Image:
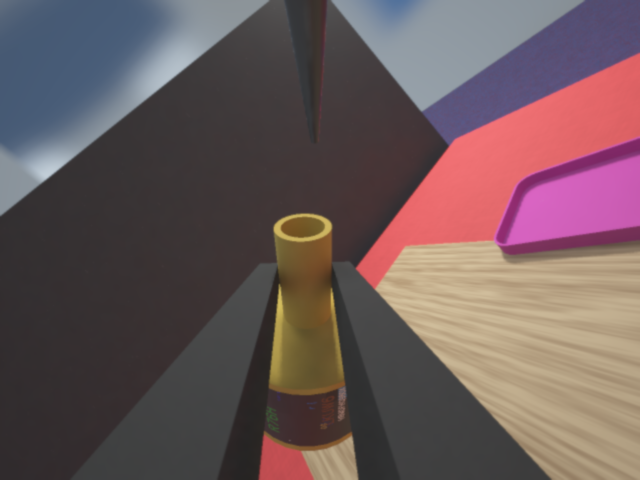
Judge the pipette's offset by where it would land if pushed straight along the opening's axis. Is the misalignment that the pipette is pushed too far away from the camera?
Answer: No

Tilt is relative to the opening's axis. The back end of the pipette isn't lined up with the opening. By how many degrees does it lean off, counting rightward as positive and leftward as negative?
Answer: -2°

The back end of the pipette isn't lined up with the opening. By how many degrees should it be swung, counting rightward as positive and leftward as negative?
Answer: +2°

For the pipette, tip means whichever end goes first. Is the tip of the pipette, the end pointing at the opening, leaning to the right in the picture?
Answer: Yes

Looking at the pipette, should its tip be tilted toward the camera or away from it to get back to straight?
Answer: toward

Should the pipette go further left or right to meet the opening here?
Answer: left

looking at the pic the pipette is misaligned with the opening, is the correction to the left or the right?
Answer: to the left

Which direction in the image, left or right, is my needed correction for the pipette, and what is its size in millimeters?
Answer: Left, 4.8 mm
